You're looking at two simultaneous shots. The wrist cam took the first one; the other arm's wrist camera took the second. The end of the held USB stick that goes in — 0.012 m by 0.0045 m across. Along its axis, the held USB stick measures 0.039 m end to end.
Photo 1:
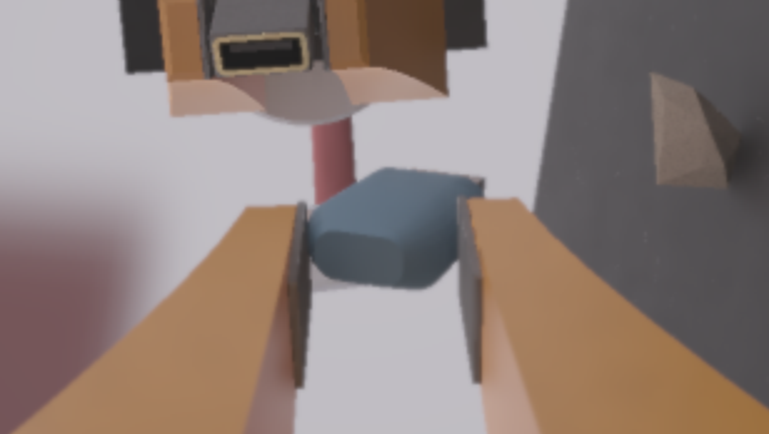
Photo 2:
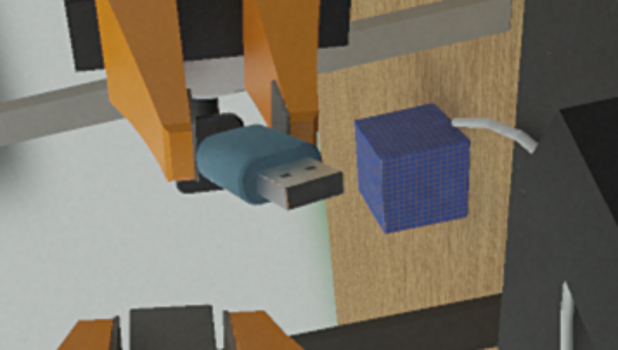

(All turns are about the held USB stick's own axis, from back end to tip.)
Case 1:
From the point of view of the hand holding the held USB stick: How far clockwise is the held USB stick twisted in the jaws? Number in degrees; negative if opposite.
4
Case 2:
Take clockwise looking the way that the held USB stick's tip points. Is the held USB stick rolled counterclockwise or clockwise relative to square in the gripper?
clockwise
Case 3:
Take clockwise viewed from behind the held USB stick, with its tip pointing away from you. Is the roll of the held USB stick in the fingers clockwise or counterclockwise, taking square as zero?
clockwise
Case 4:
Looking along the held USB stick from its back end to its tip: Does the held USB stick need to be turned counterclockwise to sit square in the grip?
yes
